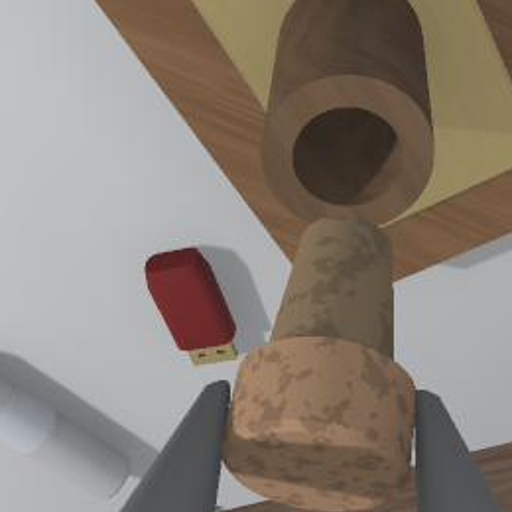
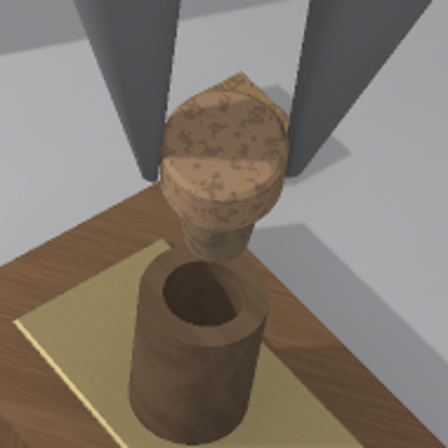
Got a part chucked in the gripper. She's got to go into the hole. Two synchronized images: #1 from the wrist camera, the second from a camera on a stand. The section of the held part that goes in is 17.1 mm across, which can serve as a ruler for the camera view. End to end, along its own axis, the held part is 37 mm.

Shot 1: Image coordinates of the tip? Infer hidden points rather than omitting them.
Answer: (346, 248)

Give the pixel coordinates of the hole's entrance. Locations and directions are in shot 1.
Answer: (347, 159)

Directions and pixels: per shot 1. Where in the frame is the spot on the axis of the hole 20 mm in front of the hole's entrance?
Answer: (345, 231)

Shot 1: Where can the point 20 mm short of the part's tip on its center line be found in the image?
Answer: (330, 361)

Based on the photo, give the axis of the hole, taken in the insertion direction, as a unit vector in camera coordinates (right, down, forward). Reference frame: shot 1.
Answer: [0.05, -0.74, 0.67]

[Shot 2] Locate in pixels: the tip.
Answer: (216, 233)

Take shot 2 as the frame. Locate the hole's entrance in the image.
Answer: (204, 293)

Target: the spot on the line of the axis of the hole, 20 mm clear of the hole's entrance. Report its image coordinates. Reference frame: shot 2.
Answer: (213, 234)

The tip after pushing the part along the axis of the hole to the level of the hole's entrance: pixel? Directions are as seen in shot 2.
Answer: (206, 298)

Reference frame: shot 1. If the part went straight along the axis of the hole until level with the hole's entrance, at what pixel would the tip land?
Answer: (348, 167)

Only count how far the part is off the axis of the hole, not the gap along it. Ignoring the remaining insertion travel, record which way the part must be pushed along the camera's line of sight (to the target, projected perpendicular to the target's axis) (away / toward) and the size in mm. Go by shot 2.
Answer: Away, 1.3 mm

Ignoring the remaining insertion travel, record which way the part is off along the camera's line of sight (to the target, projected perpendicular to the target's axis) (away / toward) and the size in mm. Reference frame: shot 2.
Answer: Toward, 1.3 mm

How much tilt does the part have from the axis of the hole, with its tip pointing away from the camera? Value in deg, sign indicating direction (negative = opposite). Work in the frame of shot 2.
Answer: 13

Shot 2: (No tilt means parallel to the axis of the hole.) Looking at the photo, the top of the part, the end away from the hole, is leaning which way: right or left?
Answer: left

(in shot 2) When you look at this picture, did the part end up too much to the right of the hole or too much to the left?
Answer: right

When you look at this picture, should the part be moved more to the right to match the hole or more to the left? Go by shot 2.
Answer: left
